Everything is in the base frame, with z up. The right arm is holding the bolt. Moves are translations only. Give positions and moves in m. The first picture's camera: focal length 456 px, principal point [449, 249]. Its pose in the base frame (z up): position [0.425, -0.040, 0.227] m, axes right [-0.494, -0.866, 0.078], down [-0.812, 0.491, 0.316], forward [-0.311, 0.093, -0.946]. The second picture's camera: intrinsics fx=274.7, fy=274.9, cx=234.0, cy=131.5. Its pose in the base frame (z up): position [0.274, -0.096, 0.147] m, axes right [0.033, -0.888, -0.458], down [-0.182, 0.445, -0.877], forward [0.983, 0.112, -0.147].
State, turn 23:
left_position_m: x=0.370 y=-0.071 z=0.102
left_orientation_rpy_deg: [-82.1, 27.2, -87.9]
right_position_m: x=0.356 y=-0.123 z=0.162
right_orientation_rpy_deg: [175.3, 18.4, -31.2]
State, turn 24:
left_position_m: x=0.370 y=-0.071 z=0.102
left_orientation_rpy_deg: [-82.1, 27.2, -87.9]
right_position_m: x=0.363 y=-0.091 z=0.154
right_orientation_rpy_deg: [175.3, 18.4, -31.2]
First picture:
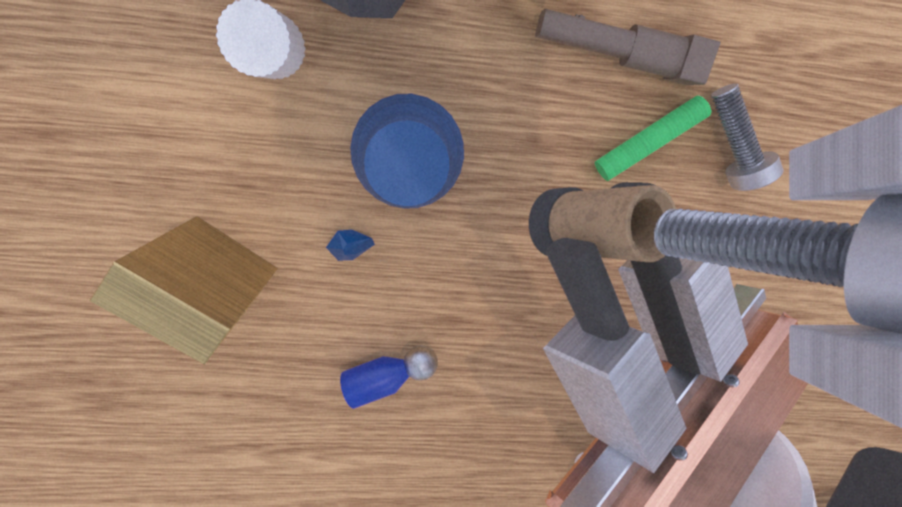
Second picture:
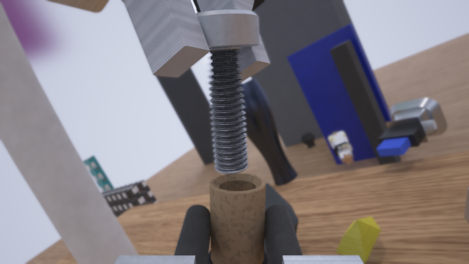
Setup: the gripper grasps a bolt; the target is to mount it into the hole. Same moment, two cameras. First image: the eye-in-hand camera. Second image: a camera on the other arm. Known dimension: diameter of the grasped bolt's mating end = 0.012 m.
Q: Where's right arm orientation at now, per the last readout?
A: [175.3, 18.4, -31.2]
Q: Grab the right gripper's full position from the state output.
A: x=0.363 y=-0.091 z=0.154
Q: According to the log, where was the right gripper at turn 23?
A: x=0.356 y=-0.123 z=0.162
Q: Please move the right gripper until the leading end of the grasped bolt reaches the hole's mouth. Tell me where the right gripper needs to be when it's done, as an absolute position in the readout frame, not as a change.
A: x=0.364 y=-0.090 z=0.148
